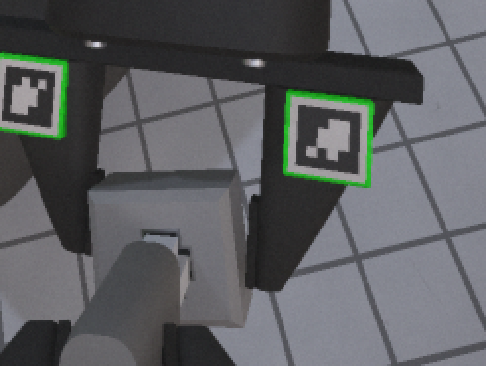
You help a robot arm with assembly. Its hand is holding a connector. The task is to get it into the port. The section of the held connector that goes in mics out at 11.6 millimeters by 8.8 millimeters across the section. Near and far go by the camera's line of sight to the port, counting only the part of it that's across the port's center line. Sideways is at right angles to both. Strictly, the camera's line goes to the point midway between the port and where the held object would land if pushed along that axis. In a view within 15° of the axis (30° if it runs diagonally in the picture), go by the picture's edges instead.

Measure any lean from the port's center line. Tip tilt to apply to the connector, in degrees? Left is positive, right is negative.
-2°

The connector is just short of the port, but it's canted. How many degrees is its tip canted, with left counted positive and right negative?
+2°

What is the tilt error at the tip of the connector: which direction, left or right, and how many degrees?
Left, 2°

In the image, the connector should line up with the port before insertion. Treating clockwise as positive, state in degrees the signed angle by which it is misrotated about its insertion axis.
+6°
